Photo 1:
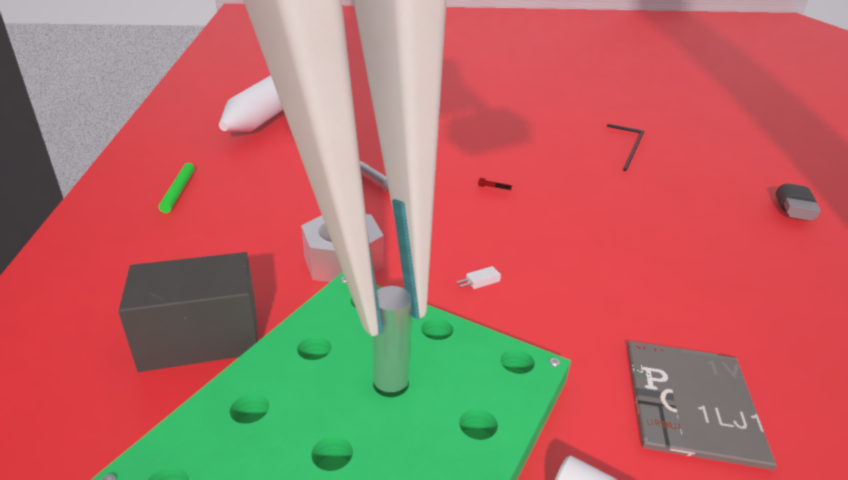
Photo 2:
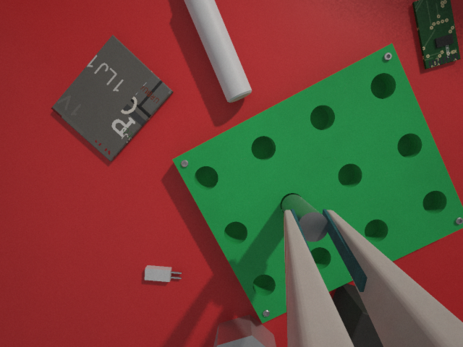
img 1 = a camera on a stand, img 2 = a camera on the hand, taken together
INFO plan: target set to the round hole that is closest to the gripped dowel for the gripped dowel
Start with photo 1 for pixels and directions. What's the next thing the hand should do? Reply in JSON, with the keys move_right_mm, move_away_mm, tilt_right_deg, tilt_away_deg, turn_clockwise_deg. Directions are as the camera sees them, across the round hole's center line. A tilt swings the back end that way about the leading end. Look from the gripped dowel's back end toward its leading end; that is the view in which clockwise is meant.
{"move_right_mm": 0.1, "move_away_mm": 0.1, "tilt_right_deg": 0, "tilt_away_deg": 0, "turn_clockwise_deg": 0}
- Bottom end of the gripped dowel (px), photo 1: (390, 378)
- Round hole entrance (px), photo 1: (391, 383)
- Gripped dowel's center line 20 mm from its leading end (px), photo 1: (391, 340)
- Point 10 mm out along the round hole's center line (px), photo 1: (391, 365)
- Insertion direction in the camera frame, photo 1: [-0.04, 0.84, 0.55]
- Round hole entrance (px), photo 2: (292, 204)
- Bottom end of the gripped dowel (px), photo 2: (293, 205)
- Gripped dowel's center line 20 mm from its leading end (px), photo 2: (301, 214)
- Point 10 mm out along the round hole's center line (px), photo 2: (296, 208)
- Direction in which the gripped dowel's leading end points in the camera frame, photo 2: [0.00, -0.12, 0.99]
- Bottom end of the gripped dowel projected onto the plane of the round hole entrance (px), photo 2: (292, 204)
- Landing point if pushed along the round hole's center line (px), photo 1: (390, 383)
